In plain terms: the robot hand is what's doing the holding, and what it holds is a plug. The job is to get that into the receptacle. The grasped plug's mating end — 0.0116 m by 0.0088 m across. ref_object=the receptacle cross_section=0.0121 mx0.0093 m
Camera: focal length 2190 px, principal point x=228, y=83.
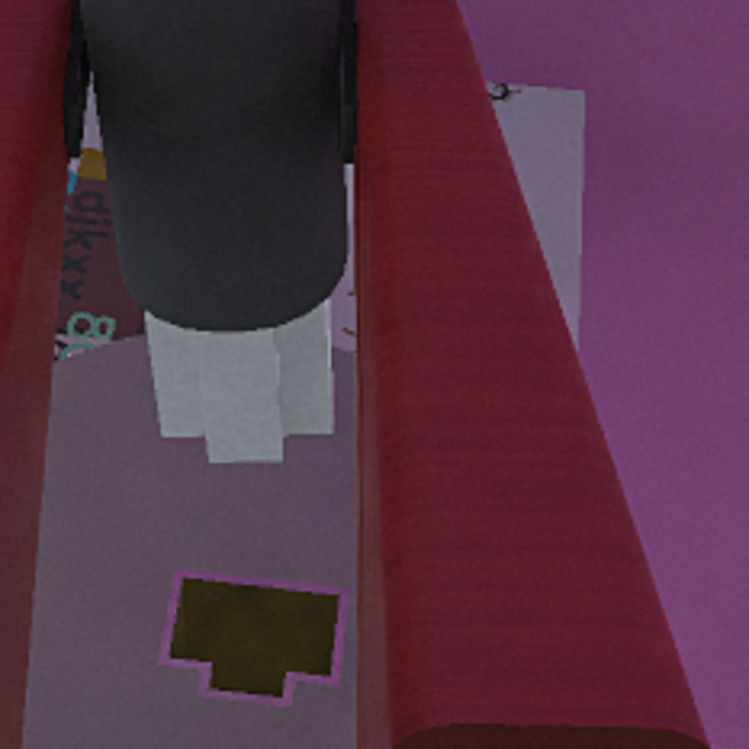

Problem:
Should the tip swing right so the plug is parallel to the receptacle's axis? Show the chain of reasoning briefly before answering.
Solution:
Tip at x=248, y=399
30 mm back along its center line: x=218, y=84
If it were straight, that would be at x=249, y=82
The difference has a component of 31.1 px left
At about 16.75 px/mm, that's 31.1 / 16.75 = 1.9 mm
Its rear end leans asin(1.9 / 30) = 4° that way, so its tip points right
So: No
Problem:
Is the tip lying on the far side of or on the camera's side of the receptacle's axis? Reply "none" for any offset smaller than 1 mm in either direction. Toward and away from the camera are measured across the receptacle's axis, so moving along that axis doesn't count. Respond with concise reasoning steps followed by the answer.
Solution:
Tip at x=248, y=399, receptacle at x=255, y=626
Gap along the axis ≈ 23.2 mm
Pushed straight in, it lands at x=247, y=590
Its miss has a component of 35.5 px away from the camera
Scale that way ≈ 11.34 px/mm
Offset = 35.5 / 11.34 = 3.1 mm
So: Far side
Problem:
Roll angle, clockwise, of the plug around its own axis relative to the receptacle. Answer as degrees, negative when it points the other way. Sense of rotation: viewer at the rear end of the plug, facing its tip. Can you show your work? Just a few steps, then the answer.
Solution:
Across its tip, its midline runs from x=164, y=400 to x=332, y=397
Matched to the receptacle, that would run from x=165, y=393 to x=331, y=404
So it's rolled about 6° counterclockwise
So: -6
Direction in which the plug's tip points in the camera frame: [0.07, 0.72, 0.69]
